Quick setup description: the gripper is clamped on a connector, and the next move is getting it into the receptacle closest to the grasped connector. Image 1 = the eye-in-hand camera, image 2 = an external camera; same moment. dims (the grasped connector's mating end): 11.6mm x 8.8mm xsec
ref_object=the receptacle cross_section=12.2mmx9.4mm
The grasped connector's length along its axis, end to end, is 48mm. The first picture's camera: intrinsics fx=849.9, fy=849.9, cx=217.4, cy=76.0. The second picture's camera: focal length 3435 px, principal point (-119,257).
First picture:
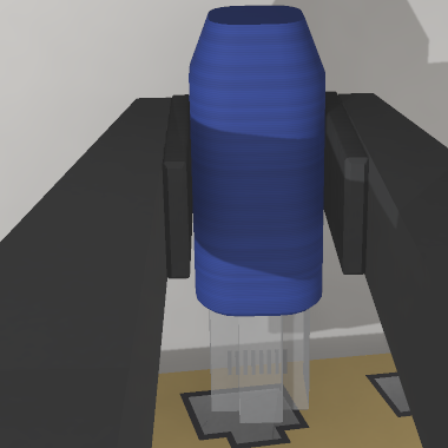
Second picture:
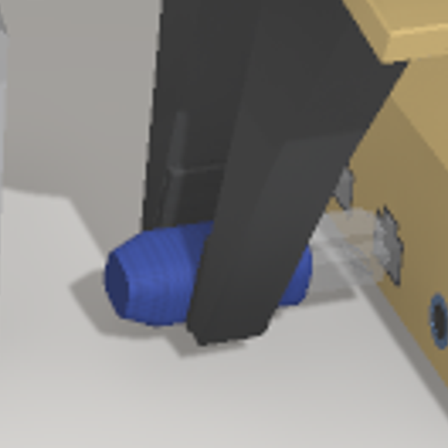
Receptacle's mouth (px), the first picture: (243,410)
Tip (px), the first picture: (258,394)
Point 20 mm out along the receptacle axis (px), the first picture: (262,262)
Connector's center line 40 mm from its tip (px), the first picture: (256,82)
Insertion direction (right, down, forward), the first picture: [-0.10, 0.96, 0.25]
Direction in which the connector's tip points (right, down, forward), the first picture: [0.02, 0.96, 0.28]
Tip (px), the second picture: (373,244)
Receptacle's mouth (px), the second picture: (388,248)
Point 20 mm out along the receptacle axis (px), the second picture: (276,257)
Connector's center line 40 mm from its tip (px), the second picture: (158,278)
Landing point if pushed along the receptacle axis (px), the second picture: (384,243)
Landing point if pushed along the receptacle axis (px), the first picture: (256,408)
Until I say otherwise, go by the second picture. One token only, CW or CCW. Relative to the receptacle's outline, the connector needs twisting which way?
CCW
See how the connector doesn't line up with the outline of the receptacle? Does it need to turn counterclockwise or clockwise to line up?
counterclockwise
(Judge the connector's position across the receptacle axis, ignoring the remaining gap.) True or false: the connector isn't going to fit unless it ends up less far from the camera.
True
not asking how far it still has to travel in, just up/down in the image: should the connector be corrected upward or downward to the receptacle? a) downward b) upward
a
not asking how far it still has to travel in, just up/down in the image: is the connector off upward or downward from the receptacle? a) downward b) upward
b
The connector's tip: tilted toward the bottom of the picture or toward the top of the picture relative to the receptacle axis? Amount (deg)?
Up, 4°
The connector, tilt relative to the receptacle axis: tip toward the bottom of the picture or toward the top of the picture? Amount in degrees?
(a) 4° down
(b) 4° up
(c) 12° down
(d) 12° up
b
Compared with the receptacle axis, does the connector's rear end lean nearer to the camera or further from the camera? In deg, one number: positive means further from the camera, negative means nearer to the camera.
-6
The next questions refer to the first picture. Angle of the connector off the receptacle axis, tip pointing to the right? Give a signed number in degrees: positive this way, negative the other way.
7
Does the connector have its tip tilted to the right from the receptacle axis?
Yes
